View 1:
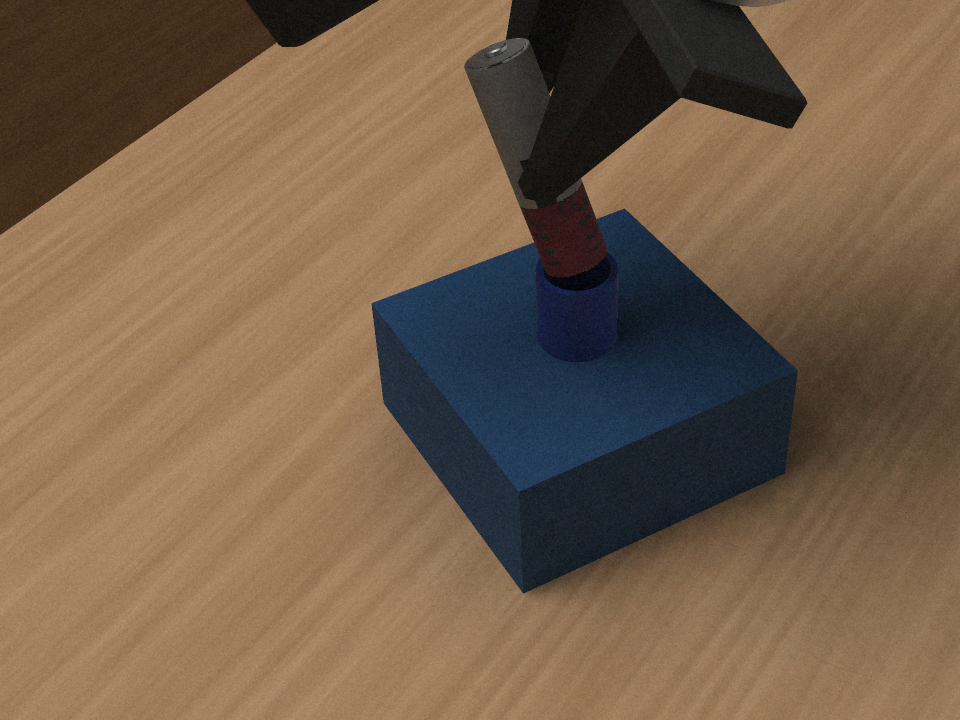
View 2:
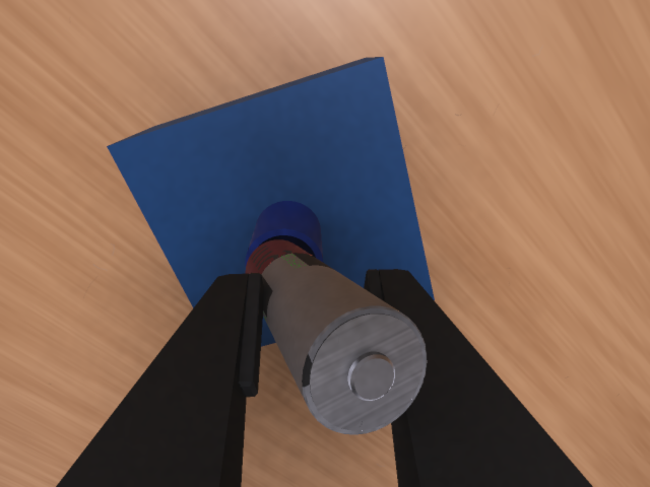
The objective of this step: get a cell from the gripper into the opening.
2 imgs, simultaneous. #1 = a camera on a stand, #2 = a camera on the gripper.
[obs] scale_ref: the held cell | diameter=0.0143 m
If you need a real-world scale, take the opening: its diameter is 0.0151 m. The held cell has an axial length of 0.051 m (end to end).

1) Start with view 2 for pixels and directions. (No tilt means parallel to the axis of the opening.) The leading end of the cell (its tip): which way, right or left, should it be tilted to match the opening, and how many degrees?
Right, 13°

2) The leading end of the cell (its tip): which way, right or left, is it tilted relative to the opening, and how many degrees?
Left, 13°

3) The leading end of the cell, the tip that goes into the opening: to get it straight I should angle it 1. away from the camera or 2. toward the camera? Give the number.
2
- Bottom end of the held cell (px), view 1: (577, 260)
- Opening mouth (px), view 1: (576, 269)
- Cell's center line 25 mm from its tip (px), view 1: (537, 160)
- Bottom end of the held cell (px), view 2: (277, 270)
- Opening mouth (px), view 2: (284, 264)
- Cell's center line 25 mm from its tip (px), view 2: (306, 303)
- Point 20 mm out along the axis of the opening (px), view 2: (278, 315)
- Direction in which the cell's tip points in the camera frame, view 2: [-0.31, -0.15, 0.94]
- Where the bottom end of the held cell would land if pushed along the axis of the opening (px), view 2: (278, 263)
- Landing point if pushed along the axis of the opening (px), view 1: (577, 273)

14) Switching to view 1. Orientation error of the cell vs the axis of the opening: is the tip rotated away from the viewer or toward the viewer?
Toward

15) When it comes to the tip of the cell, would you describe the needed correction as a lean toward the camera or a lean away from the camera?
Away
